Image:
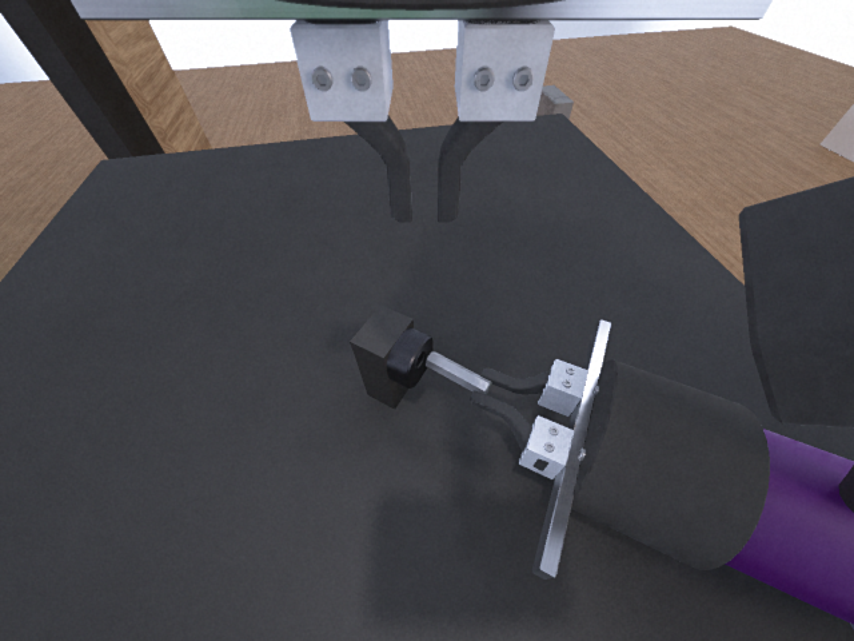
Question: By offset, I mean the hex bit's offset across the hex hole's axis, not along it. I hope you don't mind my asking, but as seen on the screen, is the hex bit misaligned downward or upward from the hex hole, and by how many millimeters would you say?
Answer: Upward, 3 mm
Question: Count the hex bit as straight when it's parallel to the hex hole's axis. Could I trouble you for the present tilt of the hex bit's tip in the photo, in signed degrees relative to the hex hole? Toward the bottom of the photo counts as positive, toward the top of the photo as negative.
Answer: -4°
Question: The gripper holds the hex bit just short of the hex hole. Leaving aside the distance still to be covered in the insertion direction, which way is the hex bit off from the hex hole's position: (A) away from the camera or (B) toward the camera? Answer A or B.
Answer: A
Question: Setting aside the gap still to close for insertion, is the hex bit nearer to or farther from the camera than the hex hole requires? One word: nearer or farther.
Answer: farther
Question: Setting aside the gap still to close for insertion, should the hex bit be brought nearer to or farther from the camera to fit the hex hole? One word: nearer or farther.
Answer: nearer
